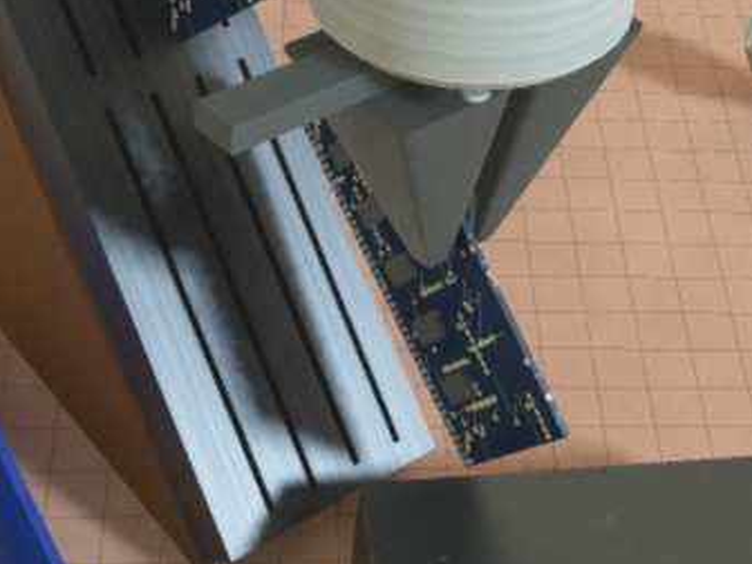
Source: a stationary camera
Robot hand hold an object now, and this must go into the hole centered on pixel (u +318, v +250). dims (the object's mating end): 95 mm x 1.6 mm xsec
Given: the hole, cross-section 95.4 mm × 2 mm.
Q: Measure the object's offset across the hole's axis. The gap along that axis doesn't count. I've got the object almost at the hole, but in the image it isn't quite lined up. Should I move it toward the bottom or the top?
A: top

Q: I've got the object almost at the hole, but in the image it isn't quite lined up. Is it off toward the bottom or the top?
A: bottom

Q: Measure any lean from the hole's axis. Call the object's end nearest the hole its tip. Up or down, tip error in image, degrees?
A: Down 6°

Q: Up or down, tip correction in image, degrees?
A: Up 6°

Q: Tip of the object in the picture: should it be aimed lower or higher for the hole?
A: higher

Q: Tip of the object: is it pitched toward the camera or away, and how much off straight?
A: Away, 6°

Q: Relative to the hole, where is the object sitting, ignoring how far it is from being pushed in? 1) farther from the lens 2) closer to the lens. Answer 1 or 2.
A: 1

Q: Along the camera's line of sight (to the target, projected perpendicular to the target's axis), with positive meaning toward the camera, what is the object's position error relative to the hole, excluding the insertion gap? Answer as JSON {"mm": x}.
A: {"mm": -1.4}

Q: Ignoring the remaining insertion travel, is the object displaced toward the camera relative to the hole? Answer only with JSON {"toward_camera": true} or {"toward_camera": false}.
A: {"toward_camera": false}
